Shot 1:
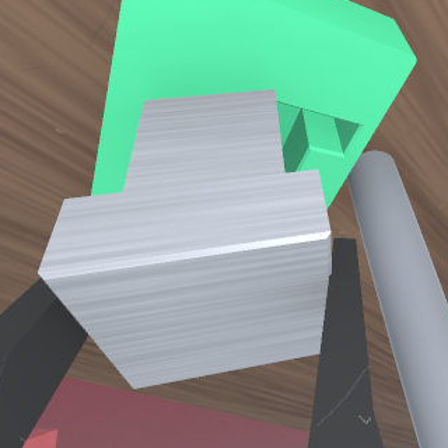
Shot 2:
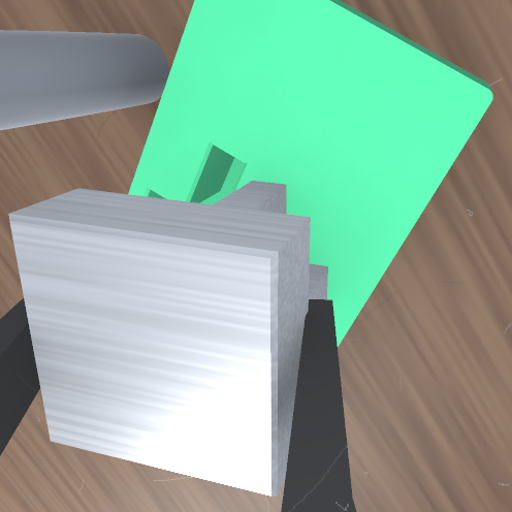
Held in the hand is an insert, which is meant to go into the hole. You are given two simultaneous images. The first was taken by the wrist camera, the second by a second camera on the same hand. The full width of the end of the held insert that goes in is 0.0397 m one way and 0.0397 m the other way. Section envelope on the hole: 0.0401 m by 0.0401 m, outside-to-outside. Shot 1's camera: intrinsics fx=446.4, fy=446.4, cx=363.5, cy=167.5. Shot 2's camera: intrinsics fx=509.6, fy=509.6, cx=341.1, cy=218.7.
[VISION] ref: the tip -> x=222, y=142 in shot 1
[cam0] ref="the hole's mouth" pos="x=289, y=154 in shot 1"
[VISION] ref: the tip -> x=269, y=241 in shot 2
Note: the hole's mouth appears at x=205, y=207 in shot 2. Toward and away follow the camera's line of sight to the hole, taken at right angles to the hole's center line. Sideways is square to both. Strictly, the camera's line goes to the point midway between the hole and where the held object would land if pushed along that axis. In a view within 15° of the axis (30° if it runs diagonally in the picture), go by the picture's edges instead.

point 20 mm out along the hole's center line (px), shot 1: x=294, y=193
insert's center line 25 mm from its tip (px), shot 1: x=221, y=194
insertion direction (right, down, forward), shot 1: [-0.21, -0.68, 0.70]
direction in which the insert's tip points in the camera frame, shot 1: [-0.21, -0.68, 0.70]
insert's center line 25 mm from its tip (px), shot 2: x=236, y=273
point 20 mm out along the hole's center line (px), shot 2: x=172, y=227
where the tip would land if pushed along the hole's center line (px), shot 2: x=269, y=241
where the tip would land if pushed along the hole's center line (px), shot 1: x=222, y=142

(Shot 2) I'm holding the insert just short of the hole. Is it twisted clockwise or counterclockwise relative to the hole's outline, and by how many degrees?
Counterclockwise, 25 degrees.

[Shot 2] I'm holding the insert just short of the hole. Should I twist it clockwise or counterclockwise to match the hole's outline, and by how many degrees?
Clockwise, 25 degrees.

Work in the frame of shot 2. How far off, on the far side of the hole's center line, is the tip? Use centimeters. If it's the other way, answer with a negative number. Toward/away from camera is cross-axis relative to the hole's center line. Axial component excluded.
-1.1

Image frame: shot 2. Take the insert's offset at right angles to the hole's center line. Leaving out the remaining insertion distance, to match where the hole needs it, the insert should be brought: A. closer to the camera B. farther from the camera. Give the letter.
B

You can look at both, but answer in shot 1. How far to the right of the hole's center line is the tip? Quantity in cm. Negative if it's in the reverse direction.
-2.3

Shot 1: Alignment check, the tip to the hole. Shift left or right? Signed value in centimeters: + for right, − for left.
+2.3
